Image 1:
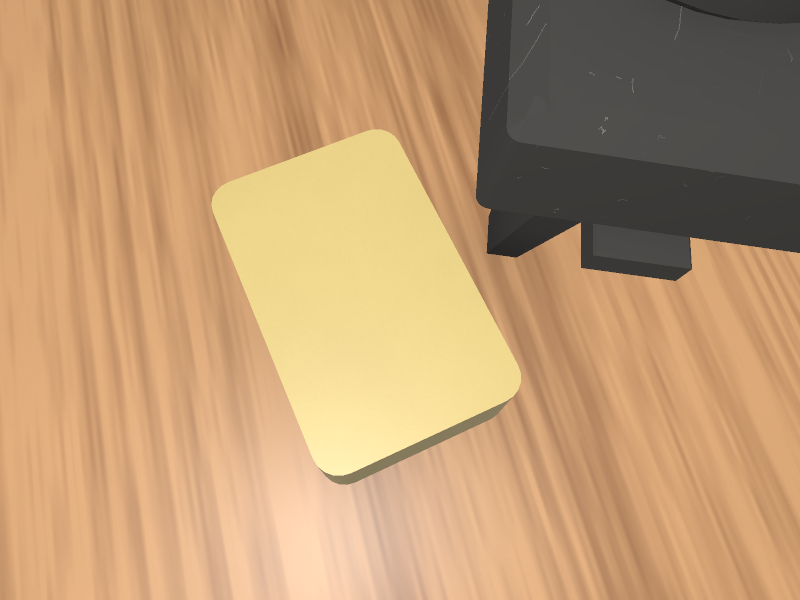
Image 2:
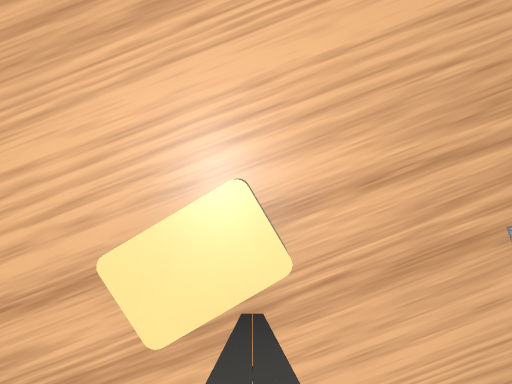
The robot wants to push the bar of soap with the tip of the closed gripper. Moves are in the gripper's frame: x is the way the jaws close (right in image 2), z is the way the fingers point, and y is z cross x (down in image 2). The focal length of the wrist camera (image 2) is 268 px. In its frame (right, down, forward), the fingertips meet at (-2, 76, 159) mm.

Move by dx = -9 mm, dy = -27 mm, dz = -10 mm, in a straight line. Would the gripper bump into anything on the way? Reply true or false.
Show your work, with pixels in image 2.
Path of the gripper's tip: (252, 319) to (235, 284)
Height above the table: 4 mm to 16 mm
After 14 mm, a finger hits the bar of soap at (223, 312).
Answer: true
